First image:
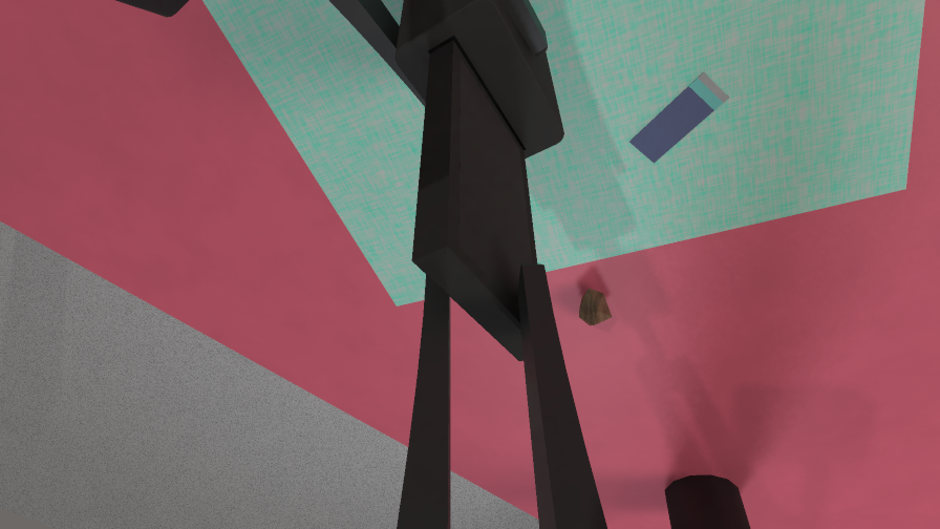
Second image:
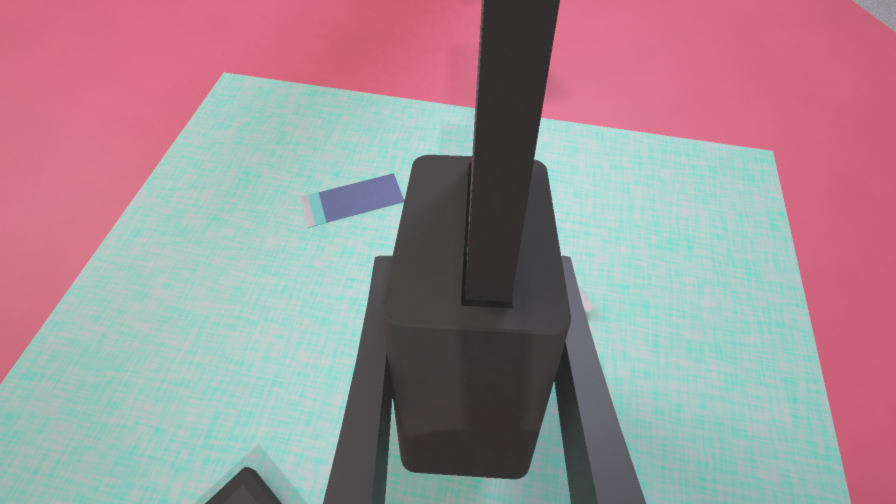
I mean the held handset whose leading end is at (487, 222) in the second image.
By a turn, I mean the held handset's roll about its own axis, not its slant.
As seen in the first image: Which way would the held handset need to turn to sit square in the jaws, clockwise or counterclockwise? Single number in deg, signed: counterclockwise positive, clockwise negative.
-31
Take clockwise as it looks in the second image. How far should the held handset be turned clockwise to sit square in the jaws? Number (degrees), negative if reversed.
31
